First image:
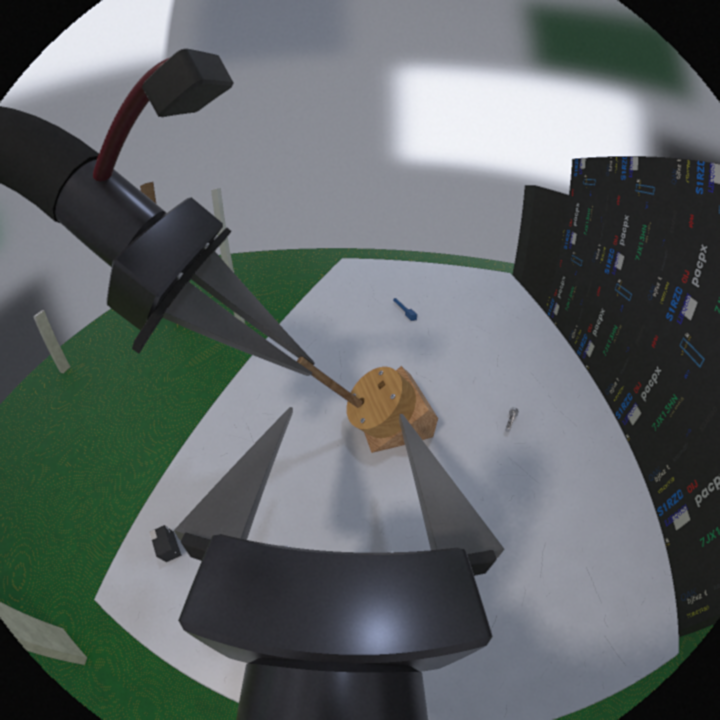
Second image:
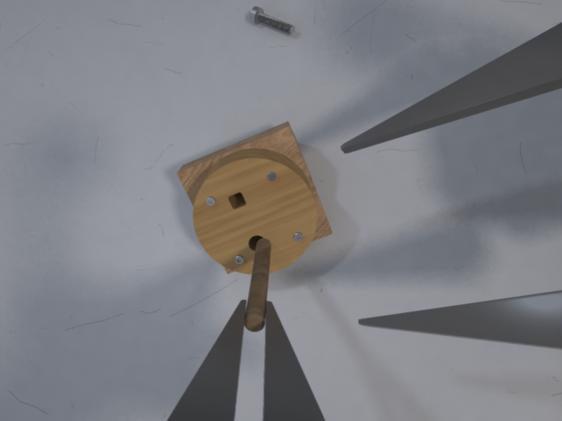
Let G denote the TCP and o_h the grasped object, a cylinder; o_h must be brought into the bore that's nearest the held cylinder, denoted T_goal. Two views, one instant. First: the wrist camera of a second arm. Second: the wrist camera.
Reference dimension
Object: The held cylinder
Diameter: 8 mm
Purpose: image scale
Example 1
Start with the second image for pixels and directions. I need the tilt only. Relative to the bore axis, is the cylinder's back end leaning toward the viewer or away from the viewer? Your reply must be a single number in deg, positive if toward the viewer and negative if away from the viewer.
0
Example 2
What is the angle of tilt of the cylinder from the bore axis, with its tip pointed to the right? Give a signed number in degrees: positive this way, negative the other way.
2
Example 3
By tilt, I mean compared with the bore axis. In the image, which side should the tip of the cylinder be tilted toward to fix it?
Left
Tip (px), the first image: (359, 404)
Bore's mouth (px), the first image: (360, 401)
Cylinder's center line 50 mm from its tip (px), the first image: (322, 377)
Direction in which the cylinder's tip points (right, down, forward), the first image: [0.63, 0.54, 0.55]
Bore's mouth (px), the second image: (257, 243)
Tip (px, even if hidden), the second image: (264, 244)
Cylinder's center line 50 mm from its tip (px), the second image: (258, 289)
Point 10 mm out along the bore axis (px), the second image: (256, 251)
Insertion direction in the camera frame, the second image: [-0.02, -0.33, 0.94]
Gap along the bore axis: 1 mm
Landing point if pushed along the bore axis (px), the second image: (264, 243)
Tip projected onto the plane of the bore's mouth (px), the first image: (360, 405)
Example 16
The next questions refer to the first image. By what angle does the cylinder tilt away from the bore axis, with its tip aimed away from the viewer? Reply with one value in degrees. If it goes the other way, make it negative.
-1
